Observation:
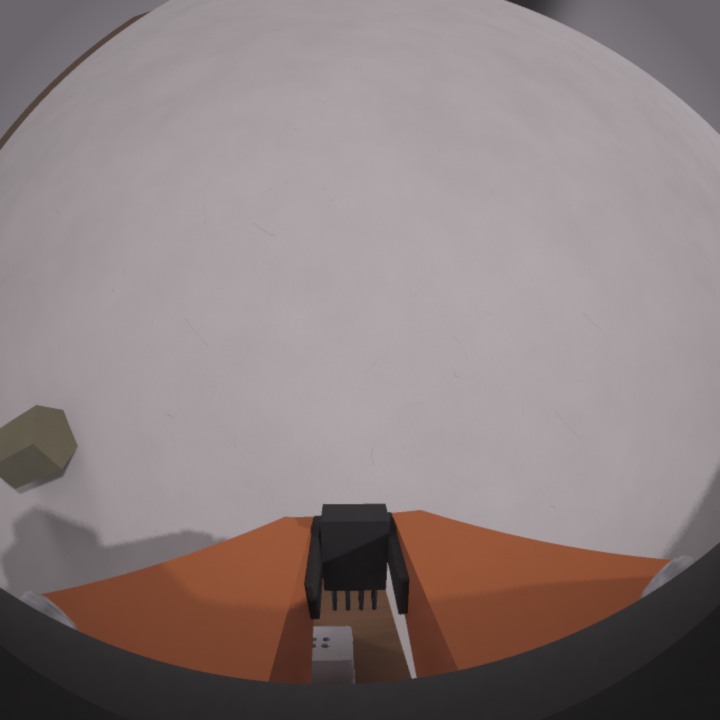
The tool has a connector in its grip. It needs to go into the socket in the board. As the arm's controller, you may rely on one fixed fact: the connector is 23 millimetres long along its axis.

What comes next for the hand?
Tilt the connector's back end 16° away from the camera, pivoting on its tip. Move the connector 10.1 mm left and 1.0 mm toward the camera. Then slide it straight in.
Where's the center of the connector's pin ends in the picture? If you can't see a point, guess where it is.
[354, 604]
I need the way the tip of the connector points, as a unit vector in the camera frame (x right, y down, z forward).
[-0.01, 1.00, 0.05]
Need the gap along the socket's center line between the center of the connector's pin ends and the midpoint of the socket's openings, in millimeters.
8.4
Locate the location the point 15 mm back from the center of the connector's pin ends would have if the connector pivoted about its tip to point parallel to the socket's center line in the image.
[350, 537]
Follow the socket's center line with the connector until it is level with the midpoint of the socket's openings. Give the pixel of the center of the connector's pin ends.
[356, 636]
